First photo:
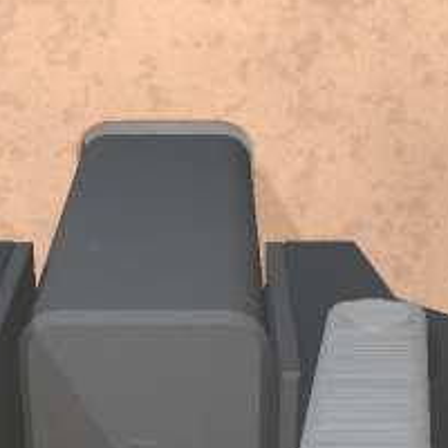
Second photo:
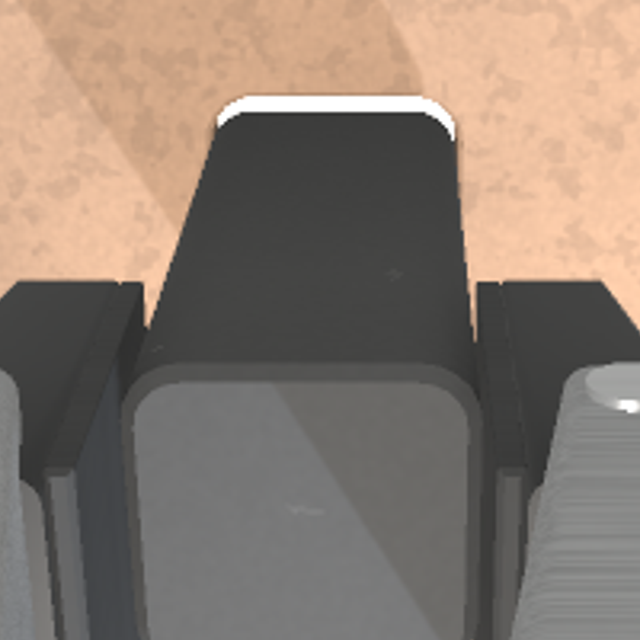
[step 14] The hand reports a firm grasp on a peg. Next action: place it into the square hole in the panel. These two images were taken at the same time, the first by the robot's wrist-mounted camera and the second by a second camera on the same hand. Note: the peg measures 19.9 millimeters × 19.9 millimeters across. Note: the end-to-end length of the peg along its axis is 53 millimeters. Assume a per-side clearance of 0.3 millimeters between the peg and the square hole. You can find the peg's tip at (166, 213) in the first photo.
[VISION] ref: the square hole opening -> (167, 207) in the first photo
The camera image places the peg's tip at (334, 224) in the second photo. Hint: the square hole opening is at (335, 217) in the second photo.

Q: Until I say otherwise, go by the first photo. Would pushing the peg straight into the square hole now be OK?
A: Yes. It's lined up and straight, so guide it straight in.
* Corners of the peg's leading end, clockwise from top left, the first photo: (86, 138), (243, 138), (241, 284), (93, 284)
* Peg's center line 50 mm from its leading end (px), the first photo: (147, 408)
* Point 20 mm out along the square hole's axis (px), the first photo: (161, 267)
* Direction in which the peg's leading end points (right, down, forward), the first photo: [0.00, -0.43, 0.90]
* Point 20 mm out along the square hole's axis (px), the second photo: (327, 302)
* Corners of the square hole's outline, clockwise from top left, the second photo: (209, 98), (458, 98), (454, 329), (220, 329)
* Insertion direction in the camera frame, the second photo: [0.00, -0.44, 0.90]
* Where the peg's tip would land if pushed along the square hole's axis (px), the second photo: (335, 216)
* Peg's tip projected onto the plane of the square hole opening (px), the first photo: (167, 207)
